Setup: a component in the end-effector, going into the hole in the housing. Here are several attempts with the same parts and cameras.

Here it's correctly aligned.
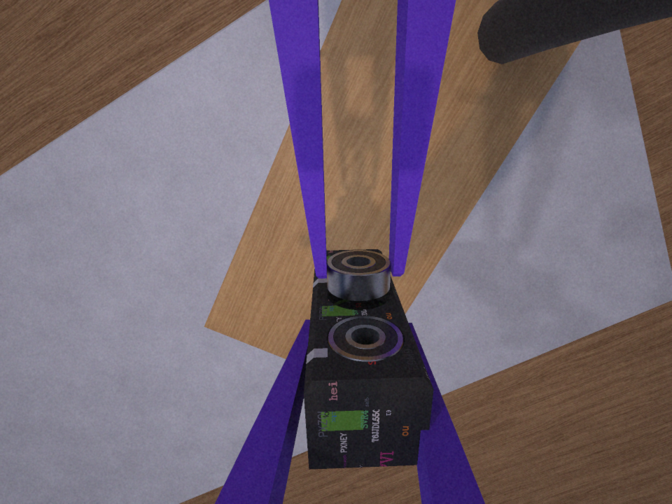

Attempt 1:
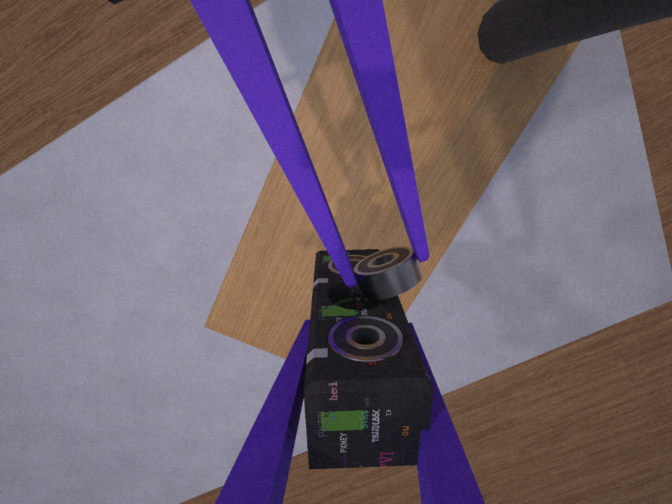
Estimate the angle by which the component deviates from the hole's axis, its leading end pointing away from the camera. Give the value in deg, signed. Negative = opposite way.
-3
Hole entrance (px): [358, 293]

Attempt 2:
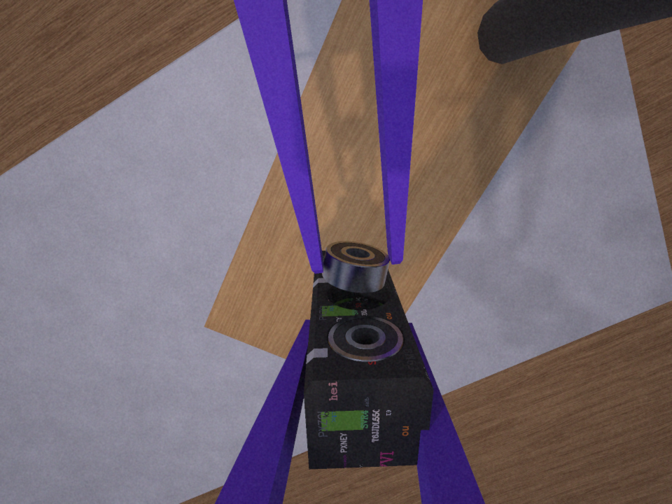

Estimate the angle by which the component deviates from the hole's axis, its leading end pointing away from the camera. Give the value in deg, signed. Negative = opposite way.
-1
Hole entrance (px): [358, 293]

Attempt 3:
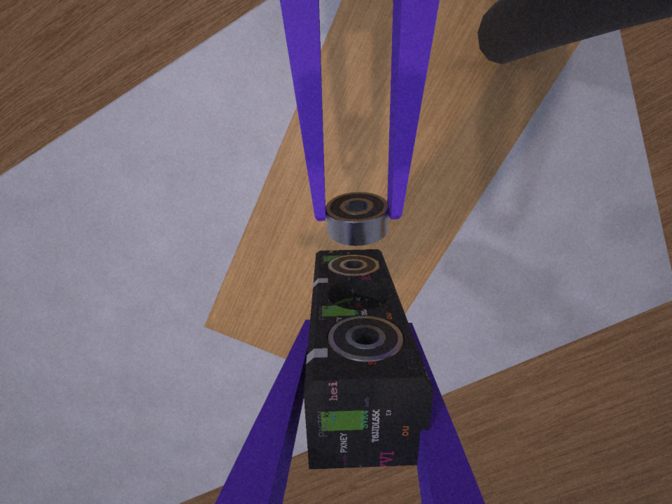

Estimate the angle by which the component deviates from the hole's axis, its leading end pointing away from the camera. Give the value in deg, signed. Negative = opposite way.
14
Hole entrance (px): [358, 293]

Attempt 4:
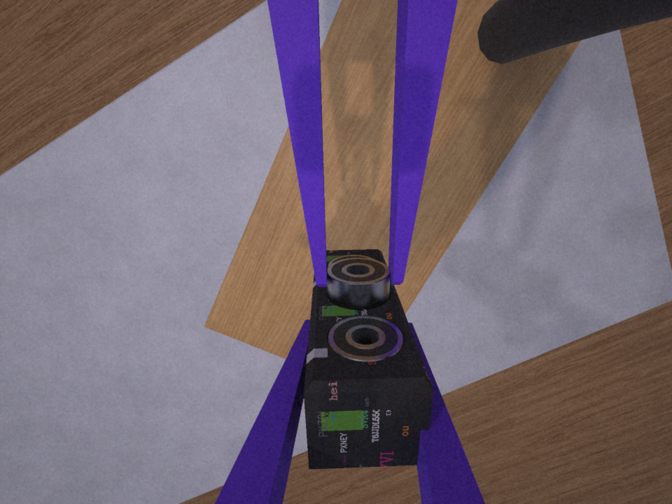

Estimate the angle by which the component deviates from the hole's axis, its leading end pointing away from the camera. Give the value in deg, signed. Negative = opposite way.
0
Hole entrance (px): [358, 293]

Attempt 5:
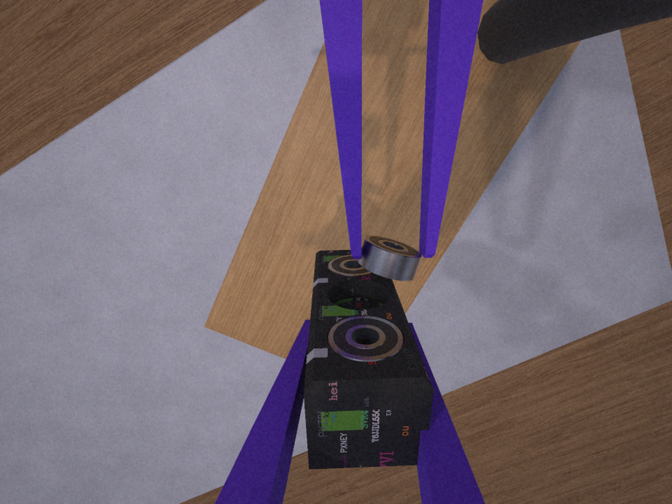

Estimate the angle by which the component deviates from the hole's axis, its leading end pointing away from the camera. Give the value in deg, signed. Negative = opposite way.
-7
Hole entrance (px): [358, 293]
